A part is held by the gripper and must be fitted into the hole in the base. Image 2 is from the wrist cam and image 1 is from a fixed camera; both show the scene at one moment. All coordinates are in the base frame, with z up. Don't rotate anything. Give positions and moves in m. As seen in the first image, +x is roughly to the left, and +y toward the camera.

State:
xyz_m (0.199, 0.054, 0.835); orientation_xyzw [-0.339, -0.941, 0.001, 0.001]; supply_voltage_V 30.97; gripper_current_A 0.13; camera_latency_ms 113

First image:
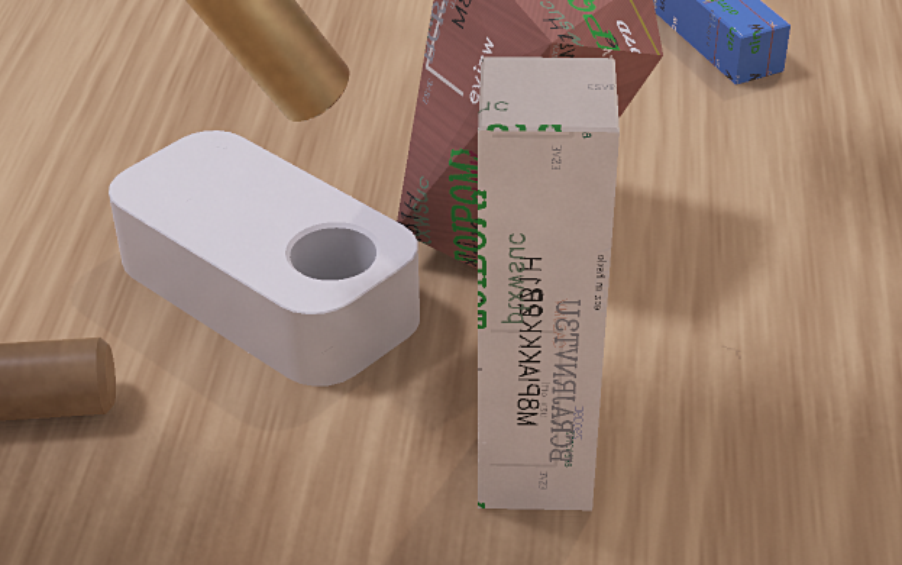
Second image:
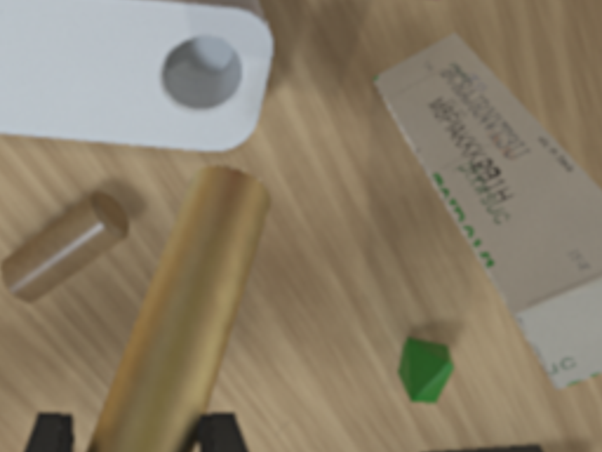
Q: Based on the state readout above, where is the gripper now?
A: (0.199, 0.054, 0.835)
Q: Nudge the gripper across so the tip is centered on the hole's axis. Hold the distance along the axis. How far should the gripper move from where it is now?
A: (0.000, -0.005, 0.000)
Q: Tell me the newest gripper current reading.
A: 0.13 A
